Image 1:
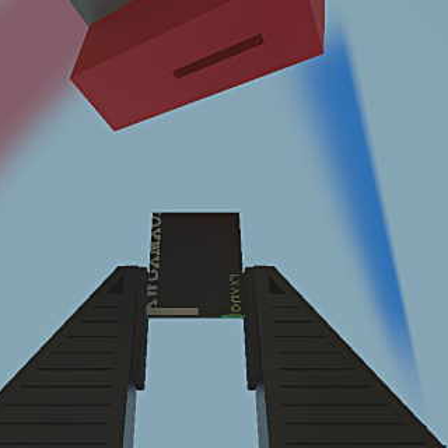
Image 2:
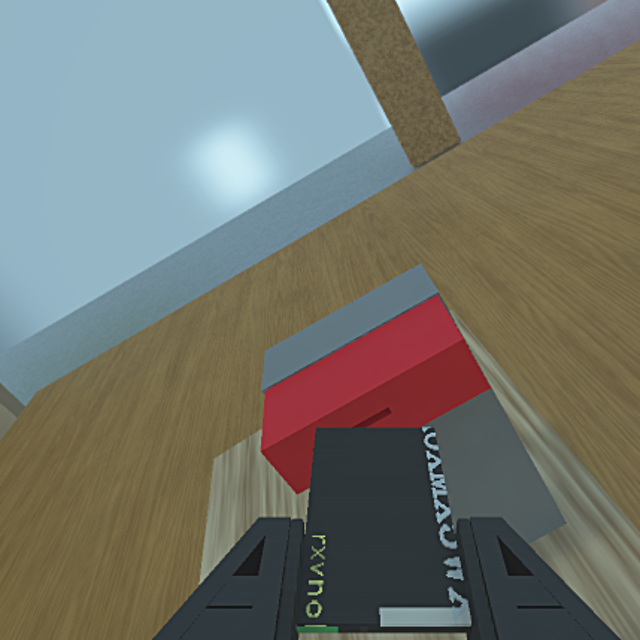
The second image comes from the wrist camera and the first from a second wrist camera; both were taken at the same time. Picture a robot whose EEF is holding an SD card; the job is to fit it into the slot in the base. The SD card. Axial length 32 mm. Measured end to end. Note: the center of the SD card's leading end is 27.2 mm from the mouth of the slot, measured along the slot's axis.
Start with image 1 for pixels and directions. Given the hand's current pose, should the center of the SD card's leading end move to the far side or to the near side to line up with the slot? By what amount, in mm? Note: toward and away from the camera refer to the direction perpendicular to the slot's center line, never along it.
26.9 mm to the near side
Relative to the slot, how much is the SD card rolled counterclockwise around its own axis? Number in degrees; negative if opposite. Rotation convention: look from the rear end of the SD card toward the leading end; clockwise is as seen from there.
-28
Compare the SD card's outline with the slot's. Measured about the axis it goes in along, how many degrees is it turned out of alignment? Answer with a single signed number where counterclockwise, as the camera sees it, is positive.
-28 degrees
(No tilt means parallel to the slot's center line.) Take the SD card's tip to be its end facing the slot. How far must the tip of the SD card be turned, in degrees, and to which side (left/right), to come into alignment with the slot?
7 degrees, right
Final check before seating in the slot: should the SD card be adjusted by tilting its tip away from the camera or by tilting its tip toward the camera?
It should be adjusted by tilting its tip 5° toward the camera.
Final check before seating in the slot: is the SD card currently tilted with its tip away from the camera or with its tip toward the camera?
It is tilted with its tip 5° away from the camera.
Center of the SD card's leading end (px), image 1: (195, 214)
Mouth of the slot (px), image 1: (216, 57)
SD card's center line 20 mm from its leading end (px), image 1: (195, 275)
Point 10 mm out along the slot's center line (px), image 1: (211, 86)
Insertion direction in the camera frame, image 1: [0.14, -0.91, 0.40]
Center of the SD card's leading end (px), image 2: (374, 430)
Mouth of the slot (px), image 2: (352, 431)
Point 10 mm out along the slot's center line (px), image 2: (357, 462)
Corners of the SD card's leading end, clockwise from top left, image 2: (315, 426), (434, 426), (433, 434), (316, 434)
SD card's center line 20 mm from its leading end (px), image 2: (379, 535)
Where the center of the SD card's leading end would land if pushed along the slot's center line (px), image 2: (356, 348)
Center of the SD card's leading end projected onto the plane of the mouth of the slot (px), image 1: (208, 141)
